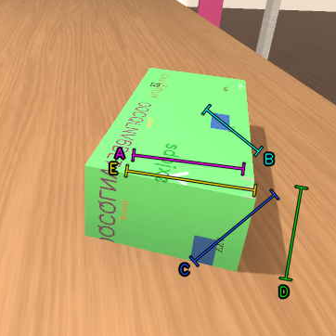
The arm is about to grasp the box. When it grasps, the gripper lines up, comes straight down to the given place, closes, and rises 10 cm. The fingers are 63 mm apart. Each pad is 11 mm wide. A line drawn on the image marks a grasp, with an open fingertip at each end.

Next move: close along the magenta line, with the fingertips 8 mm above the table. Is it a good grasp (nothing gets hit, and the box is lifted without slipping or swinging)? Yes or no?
No
